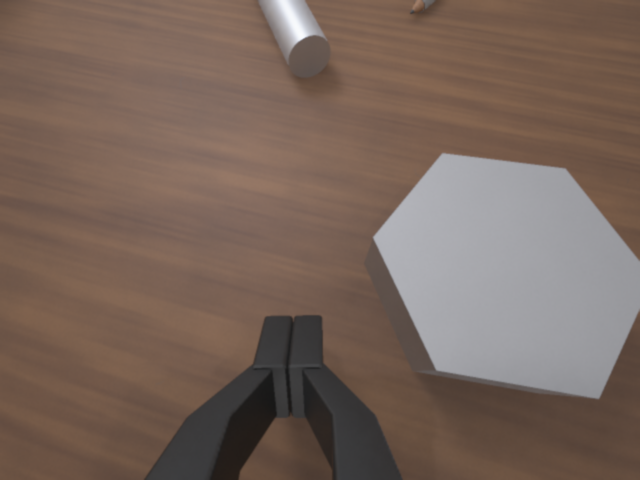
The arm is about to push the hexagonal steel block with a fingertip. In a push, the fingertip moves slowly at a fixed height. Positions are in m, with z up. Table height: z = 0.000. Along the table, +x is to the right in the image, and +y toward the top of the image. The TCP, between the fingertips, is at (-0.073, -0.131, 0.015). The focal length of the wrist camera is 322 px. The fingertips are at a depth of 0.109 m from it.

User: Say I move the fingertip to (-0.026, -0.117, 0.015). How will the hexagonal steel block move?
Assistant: It slides along with almost no turn.

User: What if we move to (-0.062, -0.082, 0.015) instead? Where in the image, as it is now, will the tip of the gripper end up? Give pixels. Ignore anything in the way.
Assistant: (324, 209)

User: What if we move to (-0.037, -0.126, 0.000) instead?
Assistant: (389, 327)

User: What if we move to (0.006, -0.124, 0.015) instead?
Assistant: (524, 317)
